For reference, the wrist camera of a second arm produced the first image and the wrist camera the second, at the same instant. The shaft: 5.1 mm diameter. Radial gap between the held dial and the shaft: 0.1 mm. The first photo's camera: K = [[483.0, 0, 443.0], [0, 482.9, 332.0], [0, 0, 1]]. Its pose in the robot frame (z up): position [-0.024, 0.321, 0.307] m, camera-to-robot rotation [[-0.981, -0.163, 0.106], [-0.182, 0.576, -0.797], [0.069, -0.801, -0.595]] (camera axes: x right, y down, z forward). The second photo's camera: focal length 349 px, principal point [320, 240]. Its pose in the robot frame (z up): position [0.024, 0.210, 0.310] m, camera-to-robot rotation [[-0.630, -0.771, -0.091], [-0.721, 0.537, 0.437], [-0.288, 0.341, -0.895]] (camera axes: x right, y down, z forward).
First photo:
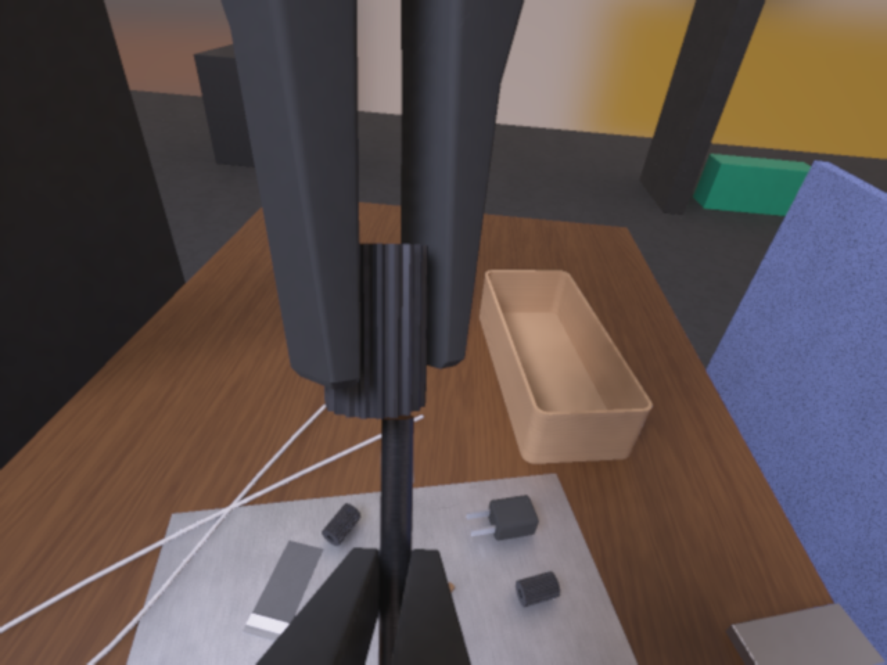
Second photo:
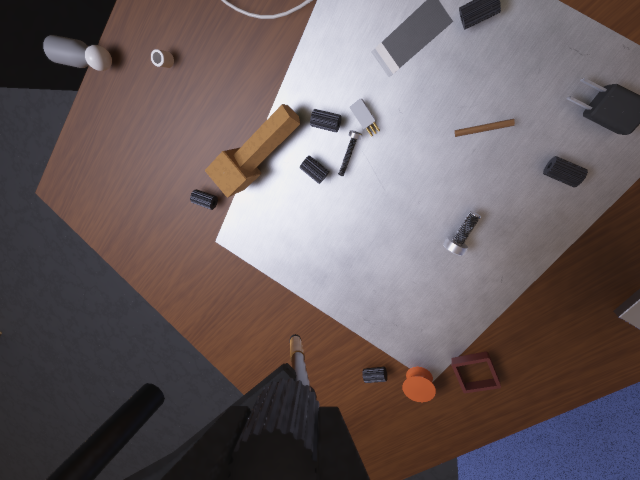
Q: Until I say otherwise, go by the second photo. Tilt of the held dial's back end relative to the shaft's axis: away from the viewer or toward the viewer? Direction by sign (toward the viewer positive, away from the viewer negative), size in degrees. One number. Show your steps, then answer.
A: Leading end at [287, 410]
20 mm back along its center line: [275, 463]
If it were straight, that would be at [286, 450]
The difference has a component of 12.5 px away from the viewer
At about 6.25 px/mm, that's 12.5 / 6.25 = 2.0 mm
Its back end leans asin(2.0 / 20) = 6° that way, so its leading end points toward the viewer
Answer: -6
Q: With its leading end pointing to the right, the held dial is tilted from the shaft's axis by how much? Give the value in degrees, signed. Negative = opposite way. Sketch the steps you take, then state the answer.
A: Leading end at [287, 410]
20 mm back along its center line: [275, 463]
If it were straight, that would be at [286, 450]
The difference has a component of 12.0 px to the left
At about 5.87 px/mm, that's 12.0 / 5.87 = 2.0 mm
Its back end leans asin(2.0 / 20) = 6° that way, so its leading end points to the right
Answer: 6
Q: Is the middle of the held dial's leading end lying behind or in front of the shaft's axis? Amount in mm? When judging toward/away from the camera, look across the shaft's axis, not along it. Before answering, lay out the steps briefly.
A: The second photo: leading end at [287, 410], shaft at [304, 407]
The first photo: leading end at [376, 403], shaft at [397, 416]
Let g be the gap along the axis, d the offset away from the second photo's camera, and s the offset to the right in the second photo
s ≈ -3.9 mm
In the second photo it looks 0.0 mm out along the axis: 0.3 g + 0.95 d + 0.07 s = 0.0
In the first photo it looks 2.0 mm out along the axis: 0.98 g - 0.14 d + 0.12 s = 2.0
Solving: g = 2.4 mm, d = -0.5 mm
Answer: 0.5 mm in front
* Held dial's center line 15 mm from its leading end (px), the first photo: [376, 303]
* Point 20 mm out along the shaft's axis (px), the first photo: [399, 287]
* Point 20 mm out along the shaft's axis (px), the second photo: [308, 444]
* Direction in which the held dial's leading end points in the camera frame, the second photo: [0.01, 0.04, 1.00]
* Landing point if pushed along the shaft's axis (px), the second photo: [287, 407]
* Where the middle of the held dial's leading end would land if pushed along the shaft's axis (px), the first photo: [376, 419]
